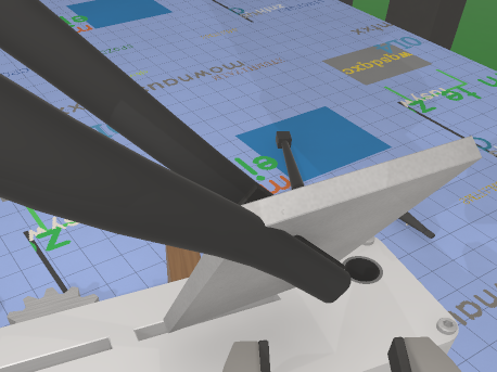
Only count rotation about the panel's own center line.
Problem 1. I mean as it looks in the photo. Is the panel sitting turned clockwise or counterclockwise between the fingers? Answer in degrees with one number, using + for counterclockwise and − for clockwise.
4
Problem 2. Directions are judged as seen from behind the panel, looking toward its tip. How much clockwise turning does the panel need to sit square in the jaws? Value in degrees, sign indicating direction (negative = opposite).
4
